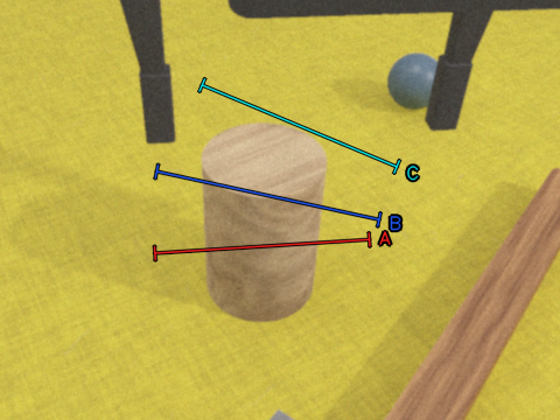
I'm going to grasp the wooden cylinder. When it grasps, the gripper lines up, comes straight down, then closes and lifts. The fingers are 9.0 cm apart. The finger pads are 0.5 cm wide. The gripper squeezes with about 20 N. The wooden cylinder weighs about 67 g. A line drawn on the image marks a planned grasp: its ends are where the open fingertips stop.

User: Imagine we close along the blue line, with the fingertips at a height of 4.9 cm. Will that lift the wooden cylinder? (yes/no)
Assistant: yes
